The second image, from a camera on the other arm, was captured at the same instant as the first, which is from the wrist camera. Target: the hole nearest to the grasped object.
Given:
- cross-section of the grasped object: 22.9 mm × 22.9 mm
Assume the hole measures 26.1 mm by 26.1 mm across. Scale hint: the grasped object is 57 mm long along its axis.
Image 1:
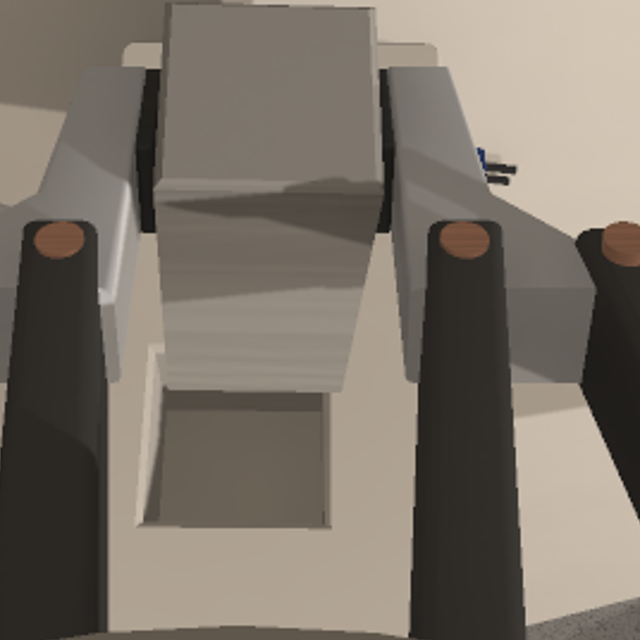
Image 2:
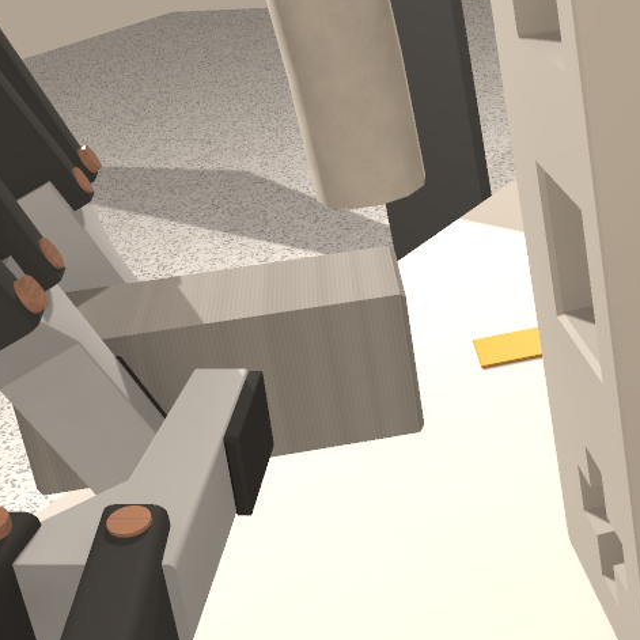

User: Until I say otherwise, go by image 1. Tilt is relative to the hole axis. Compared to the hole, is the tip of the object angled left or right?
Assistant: Left.
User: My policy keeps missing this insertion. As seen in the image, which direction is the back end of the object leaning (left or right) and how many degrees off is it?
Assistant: Right, 2.7 degrees
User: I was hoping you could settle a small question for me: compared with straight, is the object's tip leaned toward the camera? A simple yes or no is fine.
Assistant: No
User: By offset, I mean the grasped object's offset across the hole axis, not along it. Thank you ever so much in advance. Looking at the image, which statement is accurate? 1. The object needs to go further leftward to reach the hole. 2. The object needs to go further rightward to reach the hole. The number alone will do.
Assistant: 1
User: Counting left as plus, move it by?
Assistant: 4.1 mm
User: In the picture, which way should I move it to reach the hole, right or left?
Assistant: left
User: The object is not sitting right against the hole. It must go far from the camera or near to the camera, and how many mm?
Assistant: Near to the camera, by 6.5 mm.
